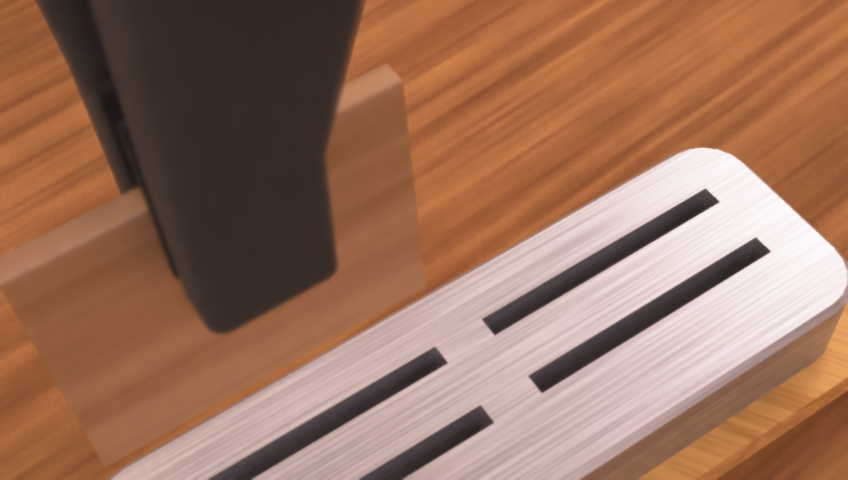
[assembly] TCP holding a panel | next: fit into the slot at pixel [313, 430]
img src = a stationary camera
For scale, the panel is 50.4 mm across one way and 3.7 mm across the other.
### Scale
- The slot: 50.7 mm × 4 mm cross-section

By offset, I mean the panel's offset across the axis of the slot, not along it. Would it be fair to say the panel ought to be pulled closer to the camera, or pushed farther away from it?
pushed
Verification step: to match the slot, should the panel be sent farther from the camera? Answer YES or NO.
YES
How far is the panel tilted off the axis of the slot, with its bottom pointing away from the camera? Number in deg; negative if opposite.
-3
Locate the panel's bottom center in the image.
(266, 364)
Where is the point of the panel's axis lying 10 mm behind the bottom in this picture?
(253, 324)
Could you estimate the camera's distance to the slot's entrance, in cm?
20.3 cm
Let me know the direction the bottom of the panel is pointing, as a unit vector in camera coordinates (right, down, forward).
[0.07, 0.61, 0.79]
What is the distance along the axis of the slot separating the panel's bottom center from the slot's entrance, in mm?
34.0 mm
